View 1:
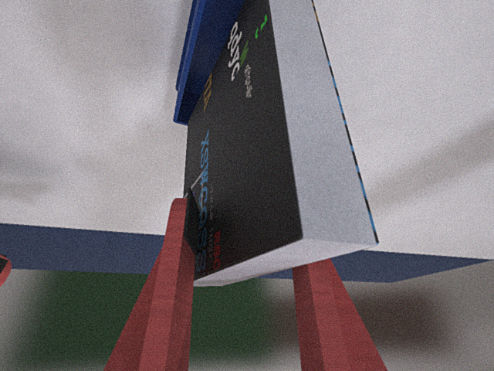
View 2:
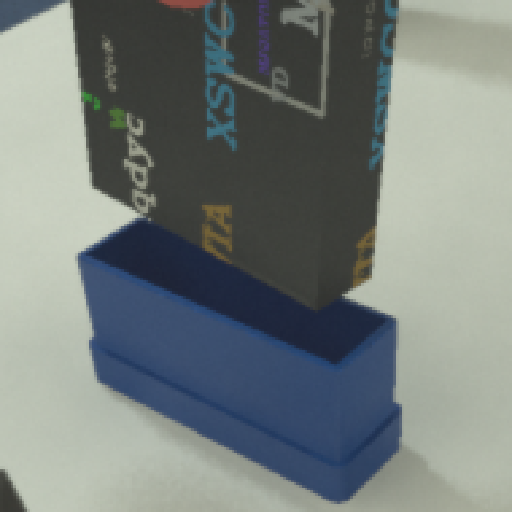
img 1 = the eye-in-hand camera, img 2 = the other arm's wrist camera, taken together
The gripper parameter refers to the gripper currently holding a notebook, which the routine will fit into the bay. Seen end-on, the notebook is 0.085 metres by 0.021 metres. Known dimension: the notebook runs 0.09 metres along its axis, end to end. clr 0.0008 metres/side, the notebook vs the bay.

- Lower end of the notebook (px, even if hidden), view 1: [235, 73]
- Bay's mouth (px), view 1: [213, 69]
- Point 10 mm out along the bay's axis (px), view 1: [212, 82]
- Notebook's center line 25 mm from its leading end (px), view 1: [236, 114]
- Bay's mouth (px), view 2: [229, 285]
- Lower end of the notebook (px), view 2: [224, 232]
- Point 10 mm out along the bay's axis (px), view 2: [225, 252]
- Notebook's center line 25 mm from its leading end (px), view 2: [222, 144]
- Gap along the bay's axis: 9 mm
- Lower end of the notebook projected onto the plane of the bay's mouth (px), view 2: [227, 260]
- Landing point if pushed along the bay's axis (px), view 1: [235, 61]
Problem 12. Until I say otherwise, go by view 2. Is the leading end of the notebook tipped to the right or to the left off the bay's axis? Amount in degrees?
Left, 4 degrees
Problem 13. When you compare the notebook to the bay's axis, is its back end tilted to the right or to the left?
Right
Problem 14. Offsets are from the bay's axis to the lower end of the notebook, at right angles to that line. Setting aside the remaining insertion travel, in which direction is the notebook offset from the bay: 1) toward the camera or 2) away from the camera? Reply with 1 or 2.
2
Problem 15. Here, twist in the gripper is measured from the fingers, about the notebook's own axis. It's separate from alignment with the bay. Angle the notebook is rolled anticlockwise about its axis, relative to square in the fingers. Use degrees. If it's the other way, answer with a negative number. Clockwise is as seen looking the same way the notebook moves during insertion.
-27
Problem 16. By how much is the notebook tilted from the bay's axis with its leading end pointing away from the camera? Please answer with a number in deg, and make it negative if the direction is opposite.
0
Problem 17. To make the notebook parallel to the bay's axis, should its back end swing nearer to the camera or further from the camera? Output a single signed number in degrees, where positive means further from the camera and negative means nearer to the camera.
0
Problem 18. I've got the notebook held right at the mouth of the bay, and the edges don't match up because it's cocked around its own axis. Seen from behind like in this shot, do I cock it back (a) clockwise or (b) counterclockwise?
b
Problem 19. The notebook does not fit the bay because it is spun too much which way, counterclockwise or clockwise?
clockwise
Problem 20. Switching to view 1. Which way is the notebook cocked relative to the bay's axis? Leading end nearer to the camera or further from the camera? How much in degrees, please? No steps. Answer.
Nearer, 4 degrees
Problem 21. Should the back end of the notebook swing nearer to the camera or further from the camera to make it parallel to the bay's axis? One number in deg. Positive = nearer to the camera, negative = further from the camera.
4
